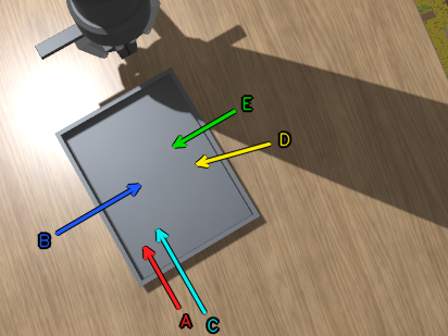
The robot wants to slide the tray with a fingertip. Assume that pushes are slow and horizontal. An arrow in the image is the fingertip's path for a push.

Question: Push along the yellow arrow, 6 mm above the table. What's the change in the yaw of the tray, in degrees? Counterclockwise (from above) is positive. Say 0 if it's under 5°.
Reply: 0
